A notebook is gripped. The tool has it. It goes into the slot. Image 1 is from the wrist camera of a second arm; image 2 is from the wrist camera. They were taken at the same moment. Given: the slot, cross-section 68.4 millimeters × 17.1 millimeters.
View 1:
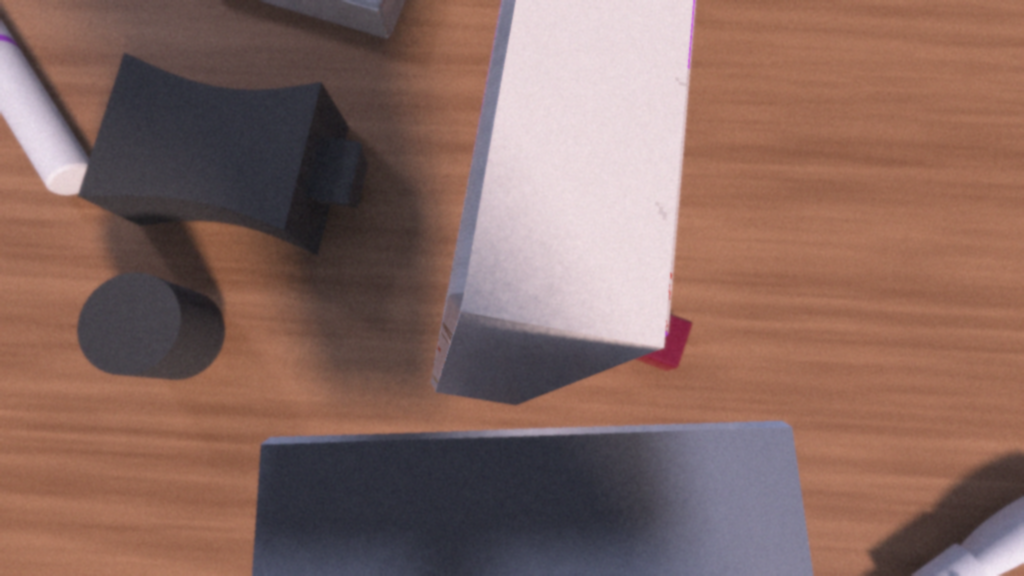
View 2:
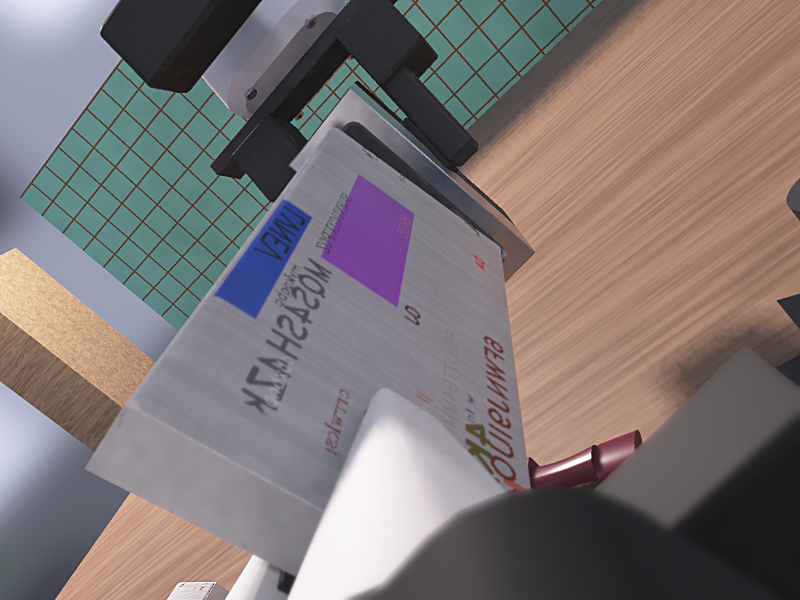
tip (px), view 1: [500, 379]
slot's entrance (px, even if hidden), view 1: [500, 438]
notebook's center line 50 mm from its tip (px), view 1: [554, 29]
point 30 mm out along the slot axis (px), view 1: [493, 211]
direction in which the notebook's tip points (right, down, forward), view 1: [-0.15, 0.95, -0.27]
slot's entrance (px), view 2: [416, 210]
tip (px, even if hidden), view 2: [407, 206]
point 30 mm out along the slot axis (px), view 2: [421, 235]
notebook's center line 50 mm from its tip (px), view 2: [391, 280]
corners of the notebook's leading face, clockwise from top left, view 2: [332, 126], [500, 249], [473, 278], [309, 162]
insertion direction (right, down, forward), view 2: [-0.02, -0.38, 0.92]
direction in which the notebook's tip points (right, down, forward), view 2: [0.09, -0.51, 0.86]
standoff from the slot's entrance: 7 mm
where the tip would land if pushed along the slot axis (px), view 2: [406, 202]
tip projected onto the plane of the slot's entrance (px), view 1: [501, 437]
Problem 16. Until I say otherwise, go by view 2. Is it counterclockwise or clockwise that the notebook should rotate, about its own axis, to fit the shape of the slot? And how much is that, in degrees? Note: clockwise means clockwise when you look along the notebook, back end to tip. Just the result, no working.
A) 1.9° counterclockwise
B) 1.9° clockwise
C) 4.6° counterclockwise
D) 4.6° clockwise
D
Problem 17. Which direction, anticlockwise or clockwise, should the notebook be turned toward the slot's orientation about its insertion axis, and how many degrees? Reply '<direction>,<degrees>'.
clockwise,4.6
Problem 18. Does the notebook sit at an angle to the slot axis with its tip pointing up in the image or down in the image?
up
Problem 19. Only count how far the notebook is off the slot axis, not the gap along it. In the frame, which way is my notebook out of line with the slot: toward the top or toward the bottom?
top
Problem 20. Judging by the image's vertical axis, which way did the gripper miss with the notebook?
Up
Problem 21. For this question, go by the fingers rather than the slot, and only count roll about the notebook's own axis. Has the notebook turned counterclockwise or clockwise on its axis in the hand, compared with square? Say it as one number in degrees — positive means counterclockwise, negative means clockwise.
0.0
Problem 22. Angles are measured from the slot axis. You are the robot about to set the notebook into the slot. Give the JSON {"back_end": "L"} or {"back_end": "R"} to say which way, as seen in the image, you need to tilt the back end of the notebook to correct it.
{"back_end": "R"}
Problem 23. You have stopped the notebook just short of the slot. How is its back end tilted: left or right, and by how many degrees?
Left, 6.5°
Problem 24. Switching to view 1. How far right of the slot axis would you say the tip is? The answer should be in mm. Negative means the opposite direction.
0
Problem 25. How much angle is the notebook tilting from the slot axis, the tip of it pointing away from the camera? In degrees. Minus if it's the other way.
-0.9
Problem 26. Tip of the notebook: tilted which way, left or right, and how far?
10.4° to the left
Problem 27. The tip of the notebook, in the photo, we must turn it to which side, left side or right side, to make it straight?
right
